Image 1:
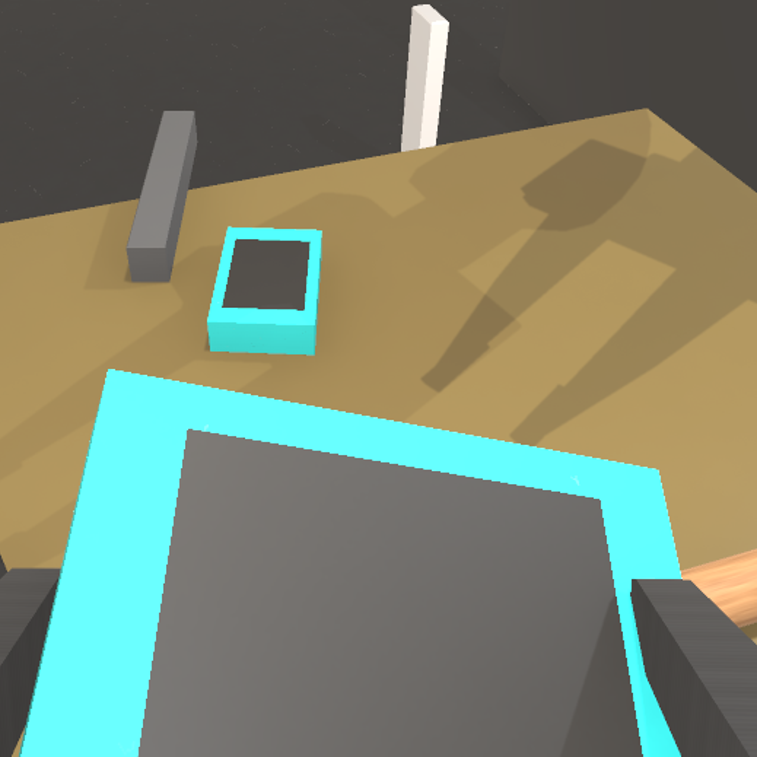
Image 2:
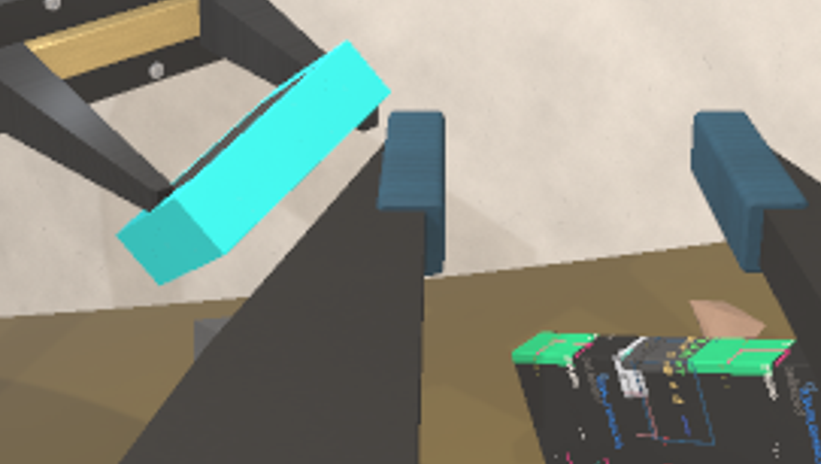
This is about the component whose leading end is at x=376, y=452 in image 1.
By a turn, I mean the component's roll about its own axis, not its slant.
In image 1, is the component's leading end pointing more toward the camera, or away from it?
away
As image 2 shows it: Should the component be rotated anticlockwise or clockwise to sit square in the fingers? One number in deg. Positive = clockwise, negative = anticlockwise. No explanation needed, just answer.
19
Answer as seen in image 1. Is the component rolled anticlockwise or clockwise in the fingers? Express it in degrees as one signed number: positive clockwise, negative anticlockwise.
19
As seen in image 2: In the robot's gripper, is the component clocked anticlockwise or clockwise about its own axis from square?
anticlockwise
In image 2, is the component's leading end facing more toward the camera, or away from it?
toward
